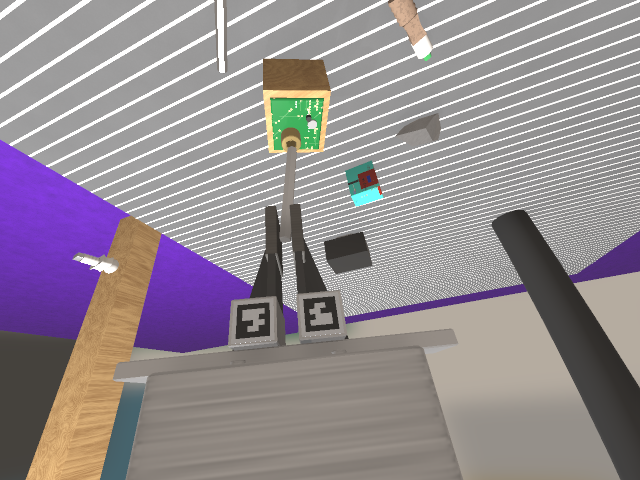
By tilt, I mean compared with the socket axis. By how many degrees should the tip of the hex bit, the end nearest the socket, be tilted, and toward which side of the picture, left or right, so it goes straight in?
6° to the left
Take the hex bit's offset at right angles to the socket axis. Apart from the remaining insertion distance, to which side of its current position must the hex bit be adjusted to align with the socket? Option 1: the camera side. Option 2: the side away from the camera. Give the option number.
2
